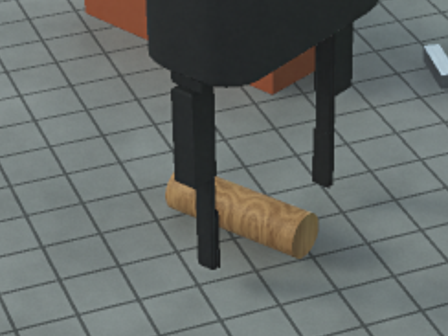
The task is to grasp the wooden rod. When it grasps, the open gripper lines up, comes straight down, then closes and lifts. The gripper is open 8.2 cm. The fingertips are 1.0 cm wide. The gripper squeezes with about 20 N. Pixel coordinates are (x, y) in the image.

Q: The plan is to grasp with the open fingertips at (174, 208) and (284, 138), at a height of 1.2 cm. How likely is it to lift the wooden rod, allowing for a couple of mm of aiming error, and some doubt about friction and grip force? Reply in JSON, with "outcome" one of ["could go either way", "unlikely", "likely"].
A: {"outcome": "could go either way"}
